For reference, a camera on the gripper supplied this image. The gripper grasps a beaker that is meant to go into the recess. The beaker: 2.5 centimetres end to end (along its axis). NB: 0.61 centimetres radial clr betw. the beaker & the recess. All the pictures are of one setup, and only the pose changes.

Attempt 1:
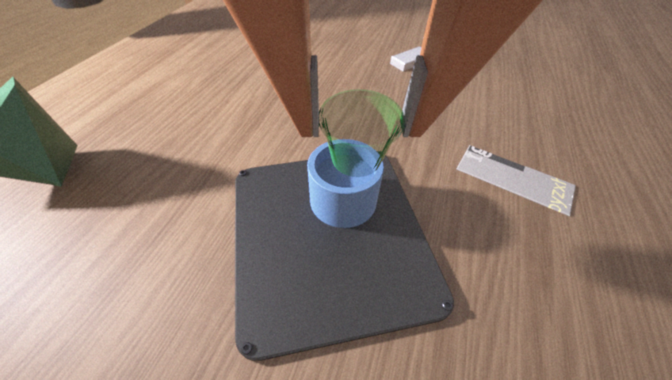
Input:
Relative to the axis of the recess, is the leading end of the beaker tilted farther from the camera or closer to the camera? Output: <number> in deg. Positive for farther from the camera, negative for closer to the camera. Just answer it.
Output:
4

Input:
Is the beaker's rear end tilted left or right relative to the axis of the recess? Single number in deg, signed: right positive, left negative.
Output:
1

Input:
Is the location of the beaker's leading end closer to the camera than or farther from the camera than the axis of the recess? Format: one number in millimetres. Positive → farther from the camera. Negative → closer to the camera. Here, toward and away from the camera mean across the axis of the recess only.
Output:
-18
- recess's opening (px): (345, 163)
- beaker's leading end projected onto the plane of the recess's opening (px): (353, 189)

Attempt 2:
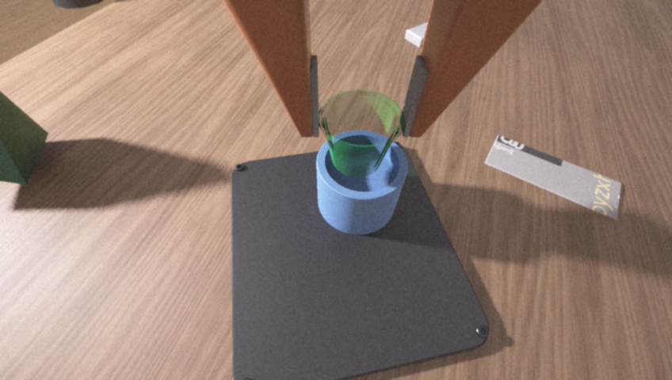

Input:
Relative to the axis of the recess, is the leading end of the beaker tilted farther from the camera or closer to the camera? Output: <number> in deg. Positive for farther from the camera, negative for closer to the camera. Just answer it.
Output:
0

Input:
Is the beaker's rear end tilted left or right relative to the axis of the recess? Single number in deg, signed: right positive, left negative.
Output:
0
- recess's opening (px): (361, 161)
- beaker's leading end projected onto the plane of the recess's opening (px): (356, 161)

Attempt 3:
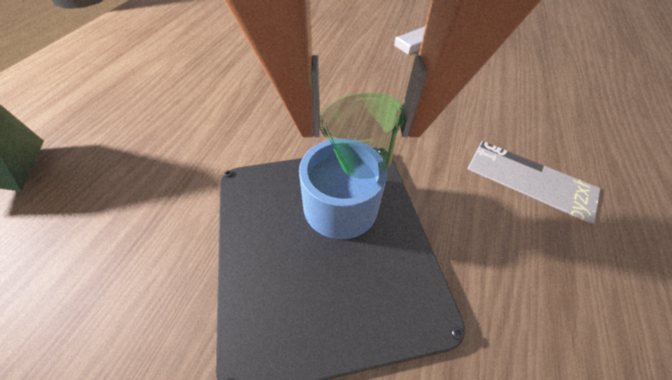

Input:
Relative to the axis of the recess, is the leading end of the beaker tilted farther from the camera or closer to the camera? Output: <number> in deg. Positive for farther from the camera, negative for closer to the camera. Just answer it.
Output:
-5

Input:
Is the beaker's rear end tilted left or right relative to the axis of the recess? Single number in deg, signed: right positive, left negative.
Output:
-11

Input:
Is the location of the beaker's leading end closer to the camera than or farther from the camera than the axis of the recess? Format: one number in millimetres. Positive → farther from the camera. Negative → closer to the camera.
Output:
-1
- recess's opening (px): (343, 168)
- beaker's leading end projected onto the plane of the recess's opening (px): (364, 173)

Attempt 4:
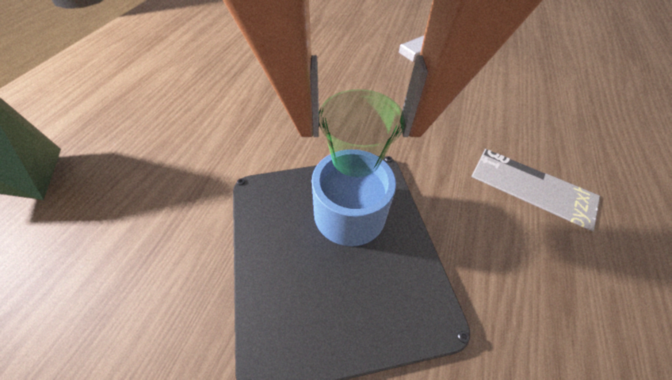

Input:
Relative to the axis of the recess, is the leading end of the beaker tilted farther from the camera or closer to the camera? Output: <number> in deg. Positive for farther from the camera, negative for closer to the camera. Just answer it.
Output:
0

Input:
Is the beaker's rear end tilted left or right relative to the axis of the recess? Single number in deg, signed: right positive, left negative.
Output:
0

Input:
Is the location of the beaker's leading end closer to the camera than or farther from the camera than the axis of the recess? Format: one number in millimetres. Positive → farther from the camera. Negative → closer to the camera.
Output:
0
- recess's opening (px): (353, 179)
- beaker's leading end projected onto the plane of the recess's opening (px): (353, 179)

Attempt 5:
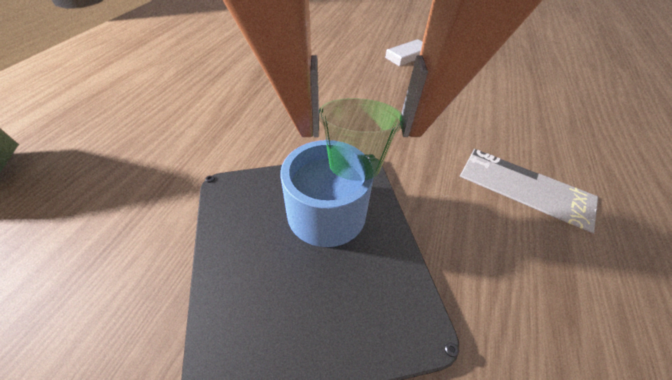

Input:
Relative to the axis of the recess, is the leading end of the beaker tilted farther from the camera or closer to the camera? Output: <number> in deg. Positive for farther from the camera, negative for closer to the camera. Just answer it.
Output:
-13

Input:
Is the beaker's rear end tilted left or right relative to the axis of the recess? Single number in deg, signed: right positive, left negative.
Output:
1
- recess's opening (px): (327, 170)
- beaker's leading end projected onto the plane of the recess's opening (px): (354, 171)

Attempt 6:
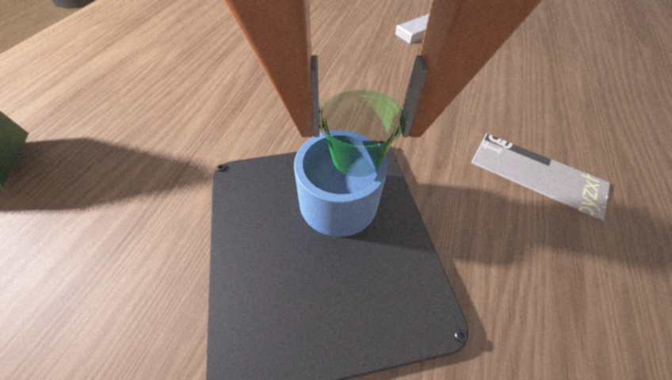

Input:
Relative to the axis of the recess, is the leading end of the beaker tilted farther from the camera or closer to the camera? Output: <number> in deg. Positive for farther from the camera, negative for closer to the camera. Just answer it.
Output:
0

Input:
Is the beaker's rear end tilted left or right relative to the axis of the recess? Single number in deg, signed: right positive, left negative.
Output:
-1

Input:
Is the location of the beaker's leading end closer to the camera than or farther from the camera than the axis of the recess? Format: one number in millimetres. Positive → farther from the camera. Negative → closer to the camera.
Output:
4
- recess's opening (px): (340, 162)
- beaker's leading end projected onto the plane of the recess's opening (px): (357, 158)
